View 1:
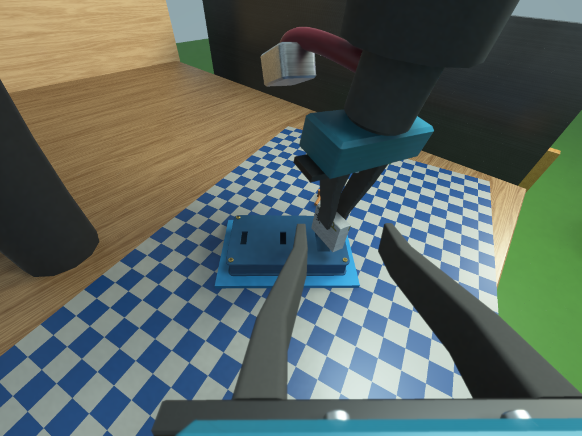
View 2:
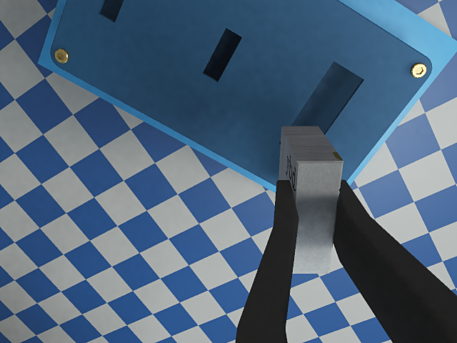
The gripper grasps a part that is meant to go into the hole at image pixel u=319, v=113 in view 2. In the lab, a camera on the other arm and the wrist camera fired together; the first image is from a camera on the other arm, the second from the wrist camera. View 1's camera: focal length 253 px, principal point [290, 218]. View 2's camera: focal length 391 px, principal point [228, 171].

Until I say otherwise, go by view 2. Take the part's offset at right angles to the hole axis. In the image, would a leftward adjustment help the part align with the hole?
No

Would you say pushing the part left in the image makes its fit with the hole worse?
Yes

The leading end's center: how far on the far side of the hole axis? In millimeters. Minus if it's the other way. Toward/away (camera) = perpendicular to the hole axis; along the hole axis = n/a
13.2

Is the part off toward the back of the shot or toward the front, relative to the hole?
Toward the back

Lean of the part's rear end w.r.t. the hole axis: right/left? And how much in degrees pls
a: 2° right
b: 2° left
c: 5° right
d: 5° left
c

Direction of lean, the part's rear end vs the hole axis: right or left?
right

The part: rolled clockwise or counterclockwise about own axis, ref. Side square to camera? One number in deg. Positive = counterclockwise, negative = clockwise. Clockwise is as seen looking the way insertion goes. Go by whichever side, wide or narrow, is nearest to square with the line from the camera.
-23

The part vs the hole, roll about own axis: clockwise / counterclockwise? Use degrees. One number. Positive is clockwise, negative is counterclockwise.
-29
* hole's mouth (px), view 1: [321, 238]
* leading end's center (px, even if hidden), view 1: [326, 238]
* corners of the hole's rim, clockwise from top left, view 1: [314, 225], [325, 225], [329, 251], [317, 251]
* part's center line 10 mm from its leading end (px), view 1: [328, 231]
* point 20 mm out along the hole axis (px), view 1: [323, 226]
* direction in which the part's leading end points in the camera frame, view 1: [-0.11, 0.74, 0.66]
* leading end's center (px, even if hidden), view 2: [295, 175]
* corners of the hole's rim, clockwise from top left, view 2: [333, 61], [364, 79], [306, 160], [278, 144]
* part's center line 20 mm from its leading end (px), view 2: [305, 200]
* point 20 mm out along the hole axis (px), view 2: [326, 128]
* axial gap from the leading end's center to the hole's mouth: 23.0 mm
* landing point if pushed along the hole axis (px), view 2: [292, 152]
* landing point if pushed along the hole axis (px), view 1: [323, 251]

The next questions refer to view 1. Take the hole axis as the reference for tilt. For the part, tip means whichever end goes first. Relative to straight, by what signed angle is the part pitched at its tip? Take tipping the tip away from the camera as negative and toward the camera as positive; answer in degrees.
+4°

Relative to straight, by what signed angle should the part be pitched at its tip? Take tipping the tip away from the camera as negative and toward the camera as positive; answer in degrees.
-4°
